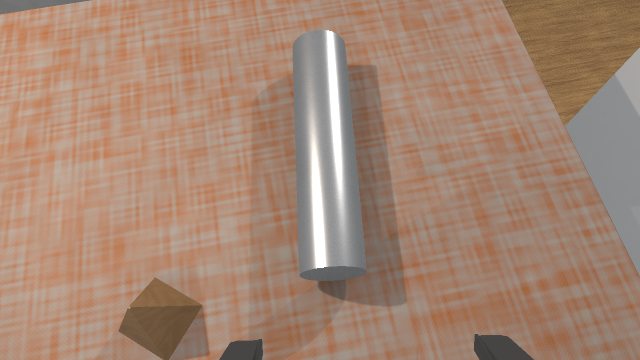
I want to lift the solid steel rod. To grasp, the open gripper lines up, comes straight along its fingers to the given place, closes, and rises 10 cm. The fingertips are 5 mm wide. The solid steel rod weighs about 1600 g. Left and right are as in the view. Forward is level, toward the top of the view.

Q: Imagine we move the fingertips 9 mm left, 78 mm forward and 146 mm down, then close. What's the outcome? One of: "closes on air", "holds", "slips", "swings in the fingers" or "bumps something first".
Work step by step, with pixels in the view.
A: Open fingertips: (287, 228) and (371, 226)
Their height above the table: 12 mm
Way in: clear.
The fingers overlap it by 35 mm from their tips.
Width at the pads: 39 mm
Once gripped, the pads press on it head-on.
Weight: about 1600 g
Center of mass: (325, 148)
That's more twist than the pads can resist.
Answer: swings in the fingers
